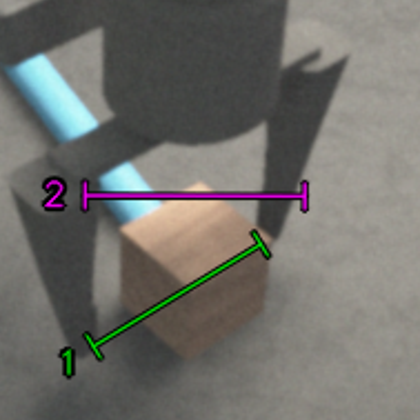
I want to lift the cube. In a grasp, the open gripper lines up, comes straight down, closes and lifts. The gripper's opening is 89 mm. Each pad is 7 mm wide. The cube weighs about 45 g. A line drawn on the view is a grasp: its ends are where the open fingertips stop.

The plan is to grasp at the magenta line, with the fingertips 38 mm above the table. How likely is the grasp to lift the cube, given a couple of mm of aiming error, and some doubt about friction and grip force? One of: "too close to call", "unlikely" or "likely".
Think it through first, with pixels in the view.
Open fingertips: (85, 195) and (304, 196)
Way in: clear.
The fingers overlap it by 4 mm from their tips.
They meet a corner or a slope.
That's too steep for friction to hold.
Answer: unlikely
